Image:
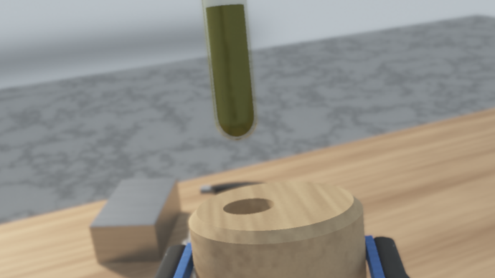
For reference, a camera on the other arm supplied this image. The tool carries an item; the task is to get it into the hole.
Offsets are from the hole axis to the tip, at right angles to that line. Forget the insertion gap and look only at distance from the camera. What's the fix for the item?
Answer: Move it away from the camera.
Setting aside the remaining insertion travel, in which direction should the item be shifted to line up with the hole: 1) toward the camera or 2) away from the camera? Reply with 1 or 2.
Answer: 2
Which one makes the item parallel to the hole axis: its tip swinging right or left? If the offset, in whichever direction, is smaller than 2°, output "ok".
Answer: ok
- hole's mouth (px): (248, 206)
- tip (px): (238, 139)
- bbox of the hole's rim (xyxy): [223, 198, 274, 214]
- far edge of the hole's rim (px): (247, 198)
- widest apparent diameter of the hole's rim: 52 px
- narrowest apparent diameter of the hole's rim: 15 px
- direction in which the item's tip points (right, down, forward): [0.09, 0.97, 0.22]
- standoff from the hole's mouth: 20.8 mm
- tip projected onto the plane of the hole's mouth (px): (247, 226)
